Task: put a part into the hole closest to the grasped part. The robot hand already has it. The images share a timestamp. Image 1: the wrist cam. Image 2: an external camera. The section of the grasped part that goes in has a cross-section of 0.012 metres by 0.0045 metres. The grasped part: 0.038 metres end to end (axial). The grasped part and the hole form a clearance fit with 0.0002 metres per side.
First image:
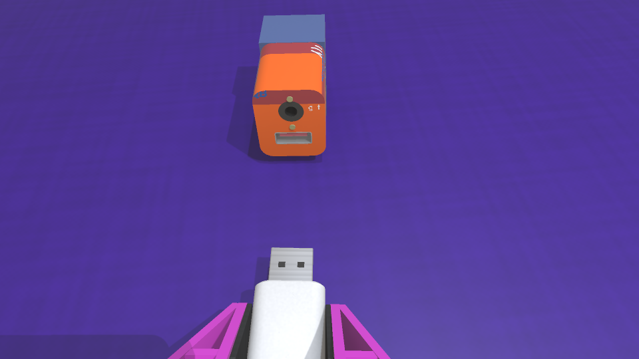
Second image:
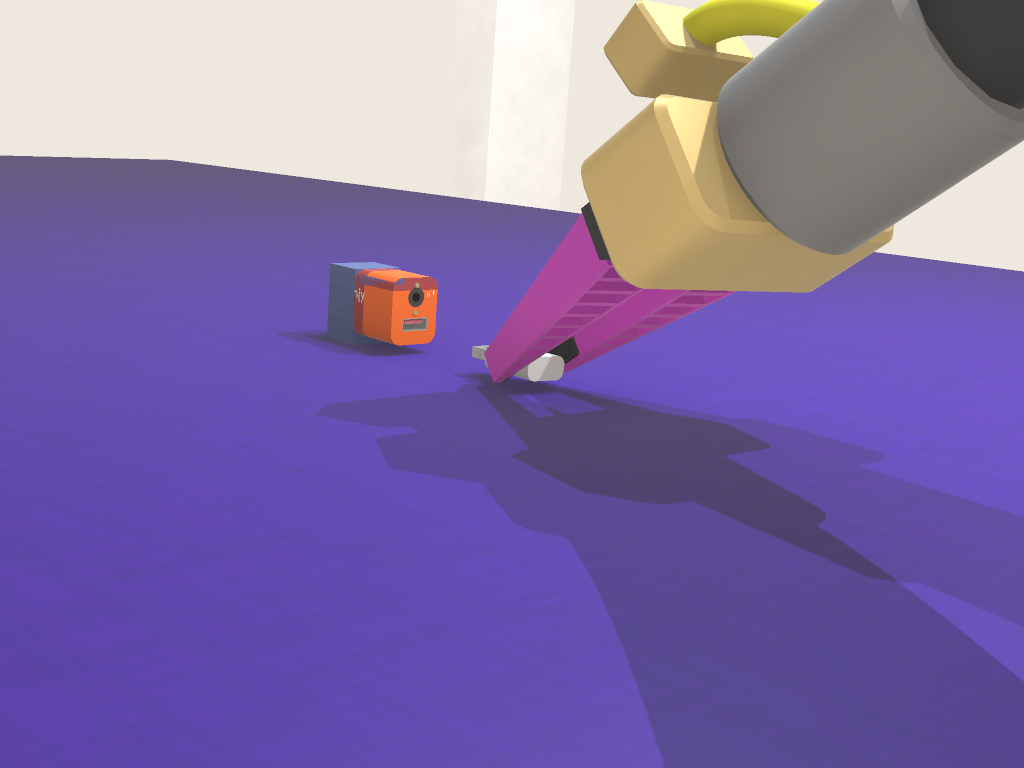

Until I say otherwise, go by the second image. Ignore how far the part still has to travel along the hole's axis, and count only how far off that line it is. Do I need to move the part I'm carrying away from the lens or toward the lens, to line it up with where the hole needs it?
I need to move it toward the lens.
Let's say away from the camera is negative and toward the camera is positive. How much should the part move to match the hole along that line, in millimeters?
+2.4 mm
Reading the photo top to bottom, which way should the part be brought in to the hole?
Toward the top
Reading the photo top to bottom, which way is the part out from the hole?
Toward the bottom
